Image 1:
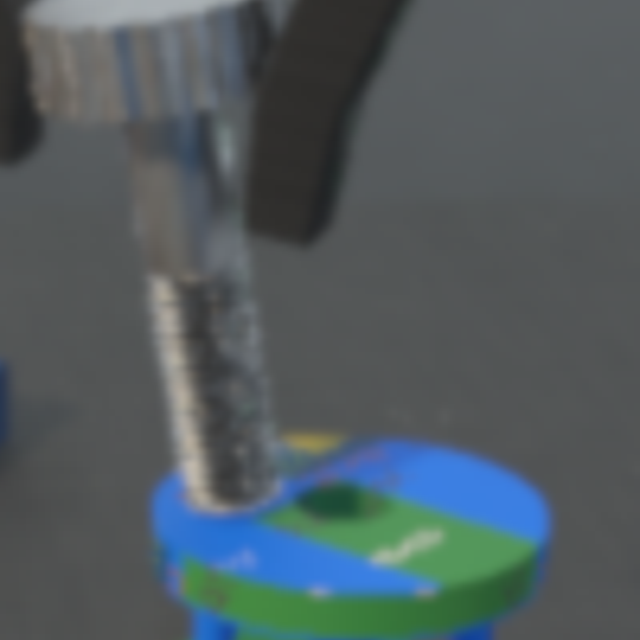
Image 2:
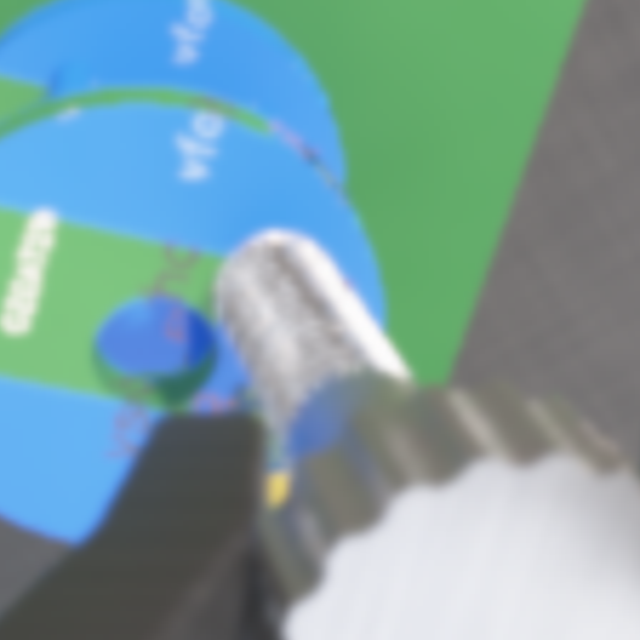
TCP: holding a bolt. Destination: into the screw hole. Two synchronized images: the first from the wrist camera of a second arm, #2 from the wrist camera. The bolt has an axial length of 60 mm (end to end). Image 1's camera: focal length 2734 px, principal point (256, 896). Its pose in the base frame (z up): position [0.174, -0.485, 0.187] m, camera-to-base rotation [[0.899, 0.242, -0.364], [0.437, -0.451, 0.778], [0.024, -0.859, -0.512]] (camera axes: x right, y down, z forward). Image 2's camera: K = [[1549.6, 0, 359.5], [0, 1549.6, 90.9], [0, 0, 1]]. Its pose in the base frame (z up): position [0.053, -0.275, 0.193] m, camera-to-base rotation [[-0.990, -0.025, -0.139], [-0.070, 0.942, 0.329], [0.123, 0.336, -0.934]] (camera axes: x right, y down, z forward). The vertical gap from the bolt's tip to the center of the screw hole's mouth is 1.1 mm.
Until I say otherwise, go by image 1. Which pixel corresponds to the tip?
(234, 498)
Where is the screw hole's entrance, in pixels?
(343, 502)
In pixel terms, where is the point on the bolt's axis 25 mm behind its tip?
(201, 300)
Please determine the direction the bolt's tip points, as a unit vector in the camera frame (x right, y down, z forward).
[0.15, 0.85, 0.50]
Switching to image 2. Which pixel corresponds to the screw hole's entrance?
(156, 354)
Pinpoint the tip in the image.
(273, 287)
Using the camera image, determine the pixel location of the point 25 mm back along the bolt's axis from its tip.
(342, 405)
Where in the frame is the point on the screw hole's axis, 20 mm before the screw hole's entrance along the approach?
(155, 469)
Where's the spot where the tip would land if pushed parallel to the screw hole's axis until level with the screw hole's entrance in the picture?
(272, 282)
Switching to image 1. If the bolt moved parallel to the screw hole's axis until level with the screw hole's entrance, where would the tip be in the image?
(234, 507)
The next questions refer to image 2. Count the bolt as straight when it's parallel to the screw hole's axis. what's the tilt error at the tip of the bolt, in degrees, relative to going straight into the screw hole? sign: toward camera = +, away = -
-3°
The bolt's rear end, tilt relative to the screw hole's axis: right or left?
Right
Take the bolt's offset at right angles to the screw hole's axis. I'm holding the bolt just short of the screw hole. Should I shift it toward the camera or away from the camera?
I should shift it away from the camera.
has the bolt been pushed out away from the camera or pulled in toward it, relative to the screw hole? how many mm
pulled in toward the camera, 6.8 mm
